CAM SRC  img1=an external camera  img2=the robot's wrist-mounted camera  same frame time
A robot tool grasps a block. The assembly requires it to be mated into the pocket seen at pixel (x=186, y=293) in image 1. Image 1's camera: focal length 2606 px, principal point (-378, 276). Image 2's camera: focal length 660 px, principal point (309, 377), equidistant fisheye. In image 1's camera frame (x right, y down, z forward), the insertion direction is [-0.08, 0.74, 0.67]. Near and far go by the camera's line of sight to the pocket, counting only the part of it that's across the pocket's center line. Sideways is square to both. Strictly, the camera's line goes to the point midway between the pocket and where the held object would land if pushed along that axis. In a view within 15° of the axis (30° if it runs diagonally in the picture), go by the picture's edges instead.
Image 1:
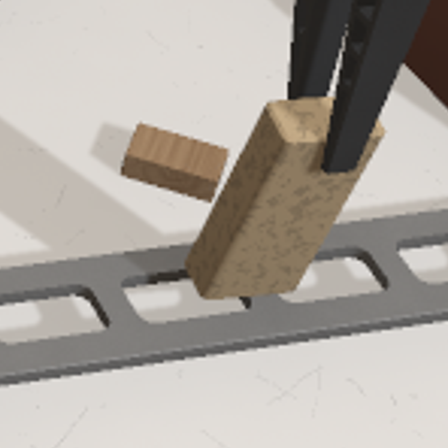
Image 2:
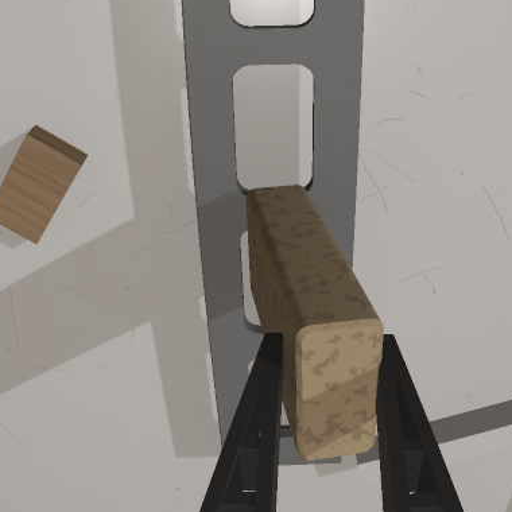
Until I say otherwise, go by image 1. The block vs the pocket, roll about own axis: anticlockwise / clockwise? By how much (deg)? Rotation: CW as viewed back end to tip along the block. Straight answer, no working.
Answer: 0 deg
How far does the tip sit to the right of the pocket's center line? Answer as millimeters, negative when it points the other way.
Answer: 10
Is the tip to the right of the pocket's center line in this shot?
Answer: Yes
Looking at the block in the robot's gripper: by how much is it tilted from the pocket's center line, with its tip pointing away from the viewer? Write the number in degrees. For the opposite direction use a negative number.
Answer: 5
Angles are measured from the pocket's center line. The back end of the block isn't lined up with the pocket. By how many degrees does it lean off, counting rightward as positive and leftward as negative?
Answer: +8°
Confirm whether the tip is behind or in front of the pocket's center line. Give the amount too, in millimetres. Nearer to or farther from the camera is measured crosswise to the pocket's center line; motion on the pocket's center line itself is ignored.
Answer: 7 mm behind
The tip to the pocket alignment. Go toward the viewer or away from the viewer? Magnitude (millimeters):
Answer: 7 mm toward
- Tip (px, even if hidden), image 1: (239, 277)
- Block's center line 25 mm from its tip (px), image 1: (277, 207)
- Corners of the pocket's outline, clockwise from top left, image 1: (116, 278), (227, 263), (257, 308), (144, 324)
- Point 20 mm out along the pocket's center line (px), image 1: (205, 229)
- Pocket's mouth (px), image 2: (277, 282)
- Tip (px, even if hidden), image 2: (276, 240)
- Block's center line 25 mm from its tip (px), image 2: (299, 297)
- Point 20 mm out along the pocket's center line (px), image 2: (279, 334)
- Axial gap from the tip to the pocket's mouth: 3 mm
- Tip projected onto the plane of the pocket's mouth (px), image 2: (276, 233)
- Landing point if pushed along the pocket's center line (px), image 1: (236, 287)
